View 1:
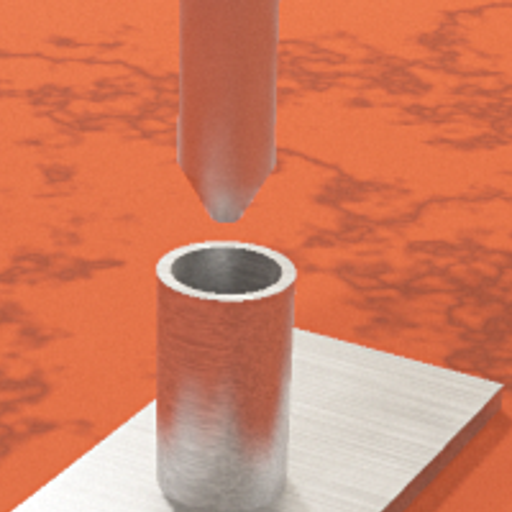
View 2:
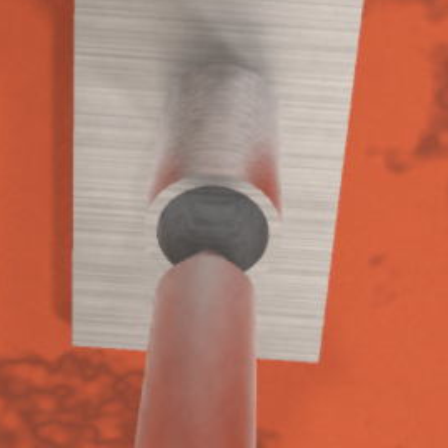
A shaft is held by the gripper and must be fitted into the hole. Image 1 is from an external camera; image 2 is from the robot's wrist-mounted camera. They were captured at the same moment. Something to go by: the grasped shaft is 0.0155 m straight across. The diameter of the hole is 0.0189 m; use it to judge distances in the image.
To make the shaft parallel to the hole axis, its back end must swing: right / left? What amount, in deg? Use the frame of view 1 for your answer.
0 degrees

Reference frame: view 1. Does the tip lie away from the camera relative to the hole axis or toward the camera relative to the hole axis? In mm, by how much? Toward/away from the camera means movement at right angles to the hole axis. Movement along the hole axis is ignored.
toward, 1.4 mm

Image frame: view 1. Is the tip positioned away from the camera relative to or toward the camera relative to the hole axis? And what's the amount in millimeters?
toward, 1.4 mm
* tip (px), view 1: [225, 217]
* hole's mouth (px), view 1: [226, 270]
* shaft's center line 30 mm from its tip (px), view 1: [228, 37]
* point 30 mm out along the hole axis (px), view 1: [230, 96]
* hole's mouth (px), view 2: [212, 233]
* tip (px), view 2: [208, 263]
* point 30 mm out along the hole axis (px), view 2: [203, 354]
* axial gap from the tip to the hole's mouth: 10.1 mm
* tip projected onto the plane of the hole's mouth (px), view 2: [211, 226]
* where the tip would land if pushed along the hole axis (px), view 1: [224, 273]
